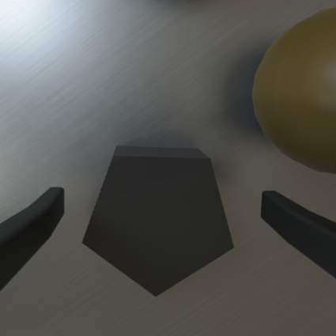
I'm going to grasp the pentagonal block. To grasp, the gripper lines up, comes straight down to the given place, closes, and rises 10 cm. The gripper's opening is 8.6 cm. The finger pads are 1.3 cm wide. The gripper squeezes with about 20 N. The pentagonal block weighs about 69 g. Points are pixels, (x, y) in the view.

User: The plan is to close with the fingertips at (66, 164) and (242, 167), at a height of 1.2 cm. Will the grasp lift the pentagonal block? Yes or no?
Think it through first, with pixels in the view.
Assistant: Way in: clear.
The fingers overlap it by 1.2 cm from their tips.
Width at the pads: 5.0 cm
Once gripped, the pads press on it about 20° from head-on.
Weight: about 69 g
Center of mass: (156, 210), 2.3 cm horizontally from the middle of where it's gripped
The pads can hold that.
Answer: Yes
